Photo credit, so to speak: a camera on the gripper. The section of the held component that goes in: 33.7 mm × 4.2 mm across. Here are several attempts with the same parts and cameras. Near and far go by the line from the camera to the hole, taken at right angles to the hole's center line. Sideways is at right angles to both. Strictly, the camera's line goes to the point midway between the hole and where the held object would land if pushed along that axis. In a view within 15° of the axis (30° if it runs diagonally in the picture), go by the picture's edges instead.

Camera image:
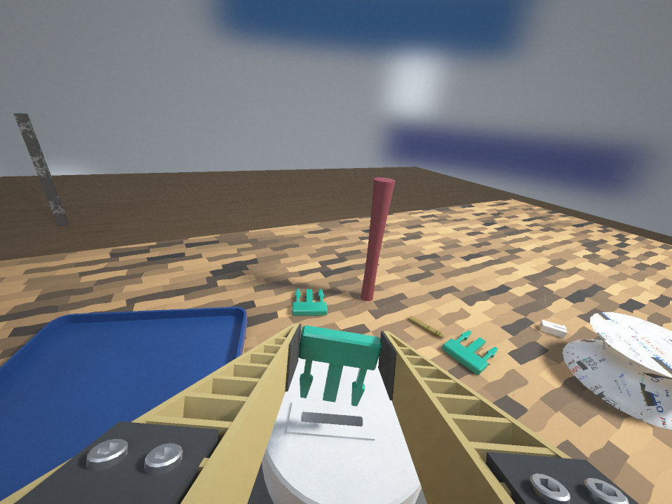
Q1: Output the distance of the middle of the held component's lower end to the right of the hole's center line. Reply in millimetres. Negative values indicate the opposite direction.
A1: -3
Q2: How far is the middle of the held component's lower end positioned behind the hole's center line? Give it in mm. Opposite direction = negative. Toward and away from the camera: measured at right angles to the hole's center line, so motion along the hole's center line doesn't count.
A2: -1

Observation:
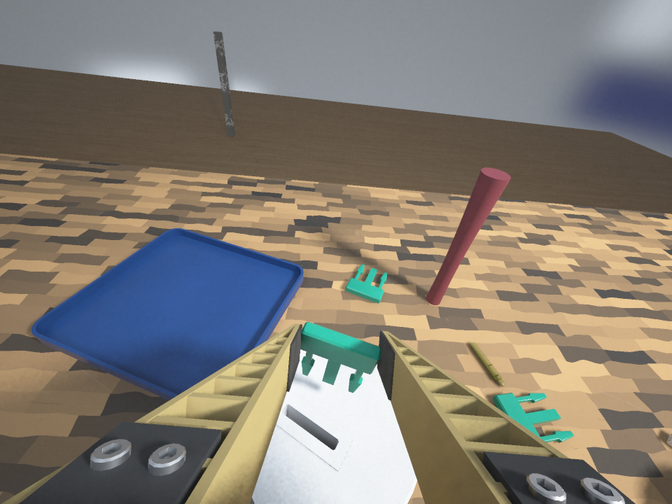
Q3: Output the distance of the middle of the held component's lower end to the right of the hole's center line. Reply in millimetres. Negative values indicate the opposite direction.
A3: +7
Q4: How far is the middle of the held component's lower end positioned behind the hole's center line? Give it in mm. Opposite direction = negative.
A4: +18

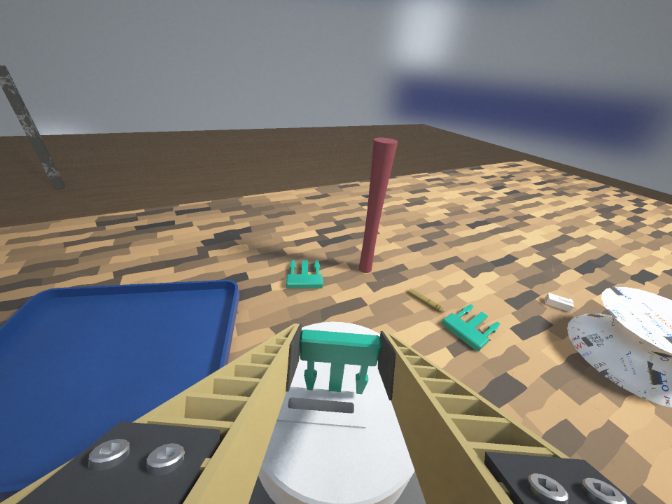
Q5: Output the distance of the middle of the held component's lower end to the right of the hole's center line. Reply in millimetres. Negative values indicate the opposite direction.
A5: +6
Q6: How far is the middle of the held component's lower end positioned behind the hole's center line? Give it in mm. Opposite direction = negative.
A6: +8

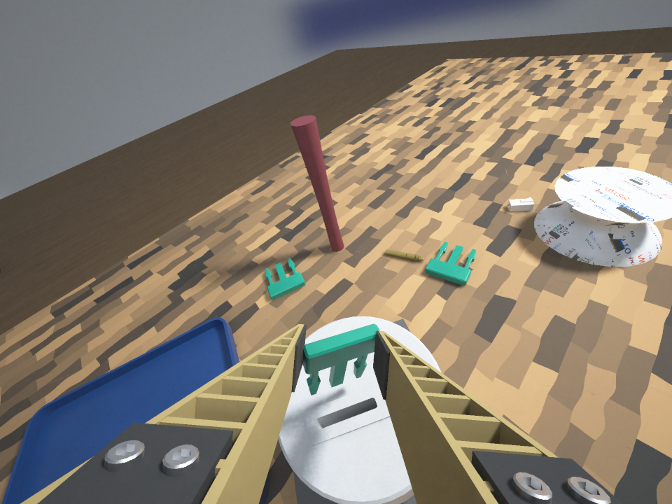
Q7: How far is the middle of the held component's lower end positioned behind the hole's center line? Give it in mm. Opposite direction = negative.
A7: +12

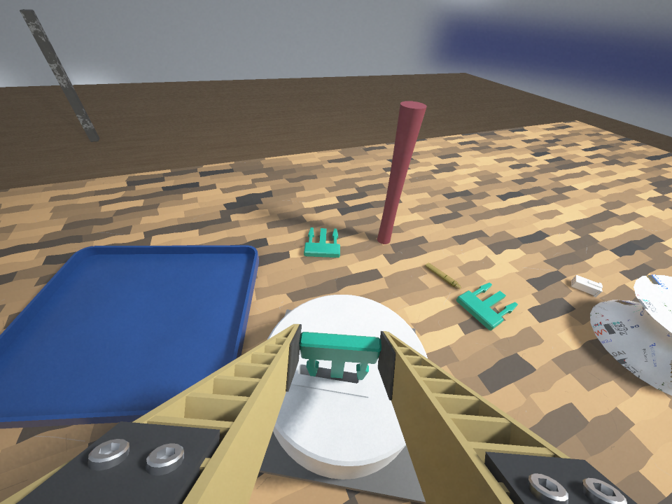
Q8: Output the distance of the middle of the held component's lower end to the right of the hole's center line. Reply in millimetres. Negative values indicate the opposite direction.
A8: +5
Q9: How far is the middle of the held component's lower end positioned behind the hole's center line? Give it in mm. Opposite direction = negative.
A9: 0

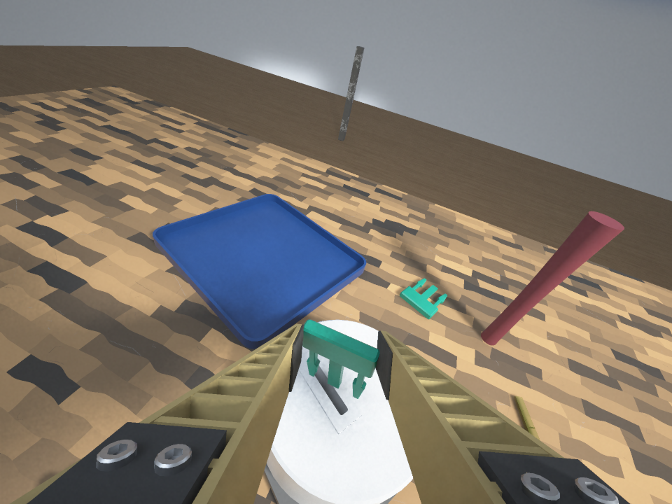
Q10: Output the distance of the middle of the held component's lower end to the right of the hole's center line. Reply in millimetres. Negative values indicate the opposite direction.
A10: +3
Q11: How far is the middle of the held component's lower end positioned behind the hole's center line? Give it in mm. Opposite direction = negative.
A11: -2

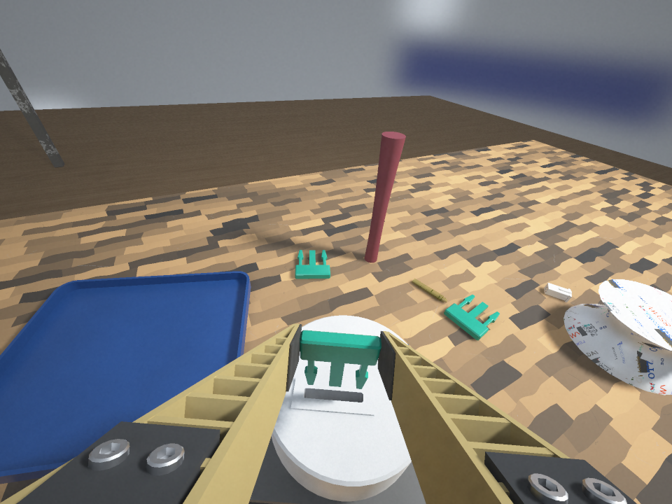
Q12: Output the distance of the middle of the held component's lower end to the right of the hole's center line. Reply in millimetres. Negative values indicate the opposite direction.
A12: 0
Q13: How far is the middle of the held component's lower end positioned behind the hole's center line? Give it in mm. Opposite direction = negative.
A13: 0

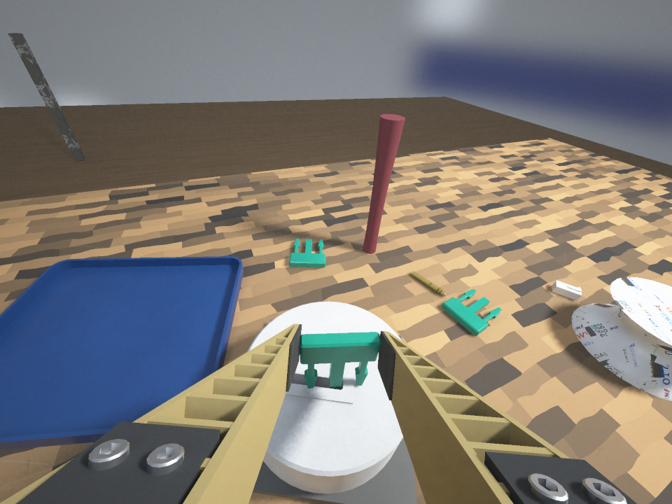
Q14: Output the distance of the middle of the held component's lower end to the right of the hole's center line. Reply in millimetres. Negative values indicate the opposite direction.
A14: +13
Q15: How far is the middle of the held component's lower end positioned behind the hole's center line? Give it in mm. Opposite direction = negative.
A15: -1
